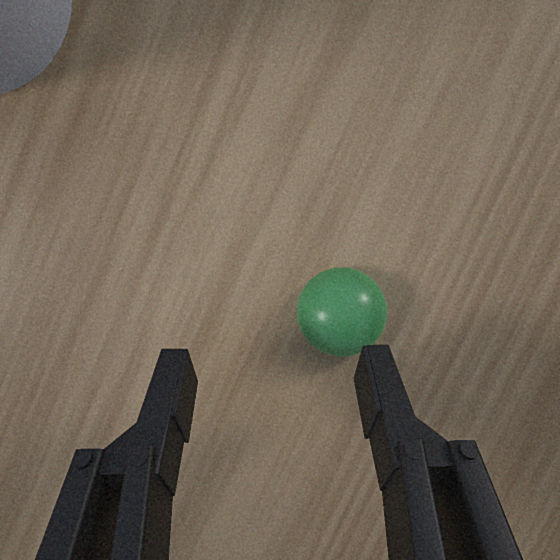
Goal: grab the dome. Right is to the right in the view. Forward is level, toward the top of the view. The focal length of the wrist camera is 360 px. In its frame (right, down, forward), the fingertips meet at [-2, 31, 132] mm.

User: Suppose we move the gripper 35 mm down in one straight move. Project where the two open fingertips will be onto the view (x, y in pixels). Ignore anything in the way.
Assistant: [210, 340] and [340, 338]

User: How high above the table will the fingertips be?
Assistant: -4 mm

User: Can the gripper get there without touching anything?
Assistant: No
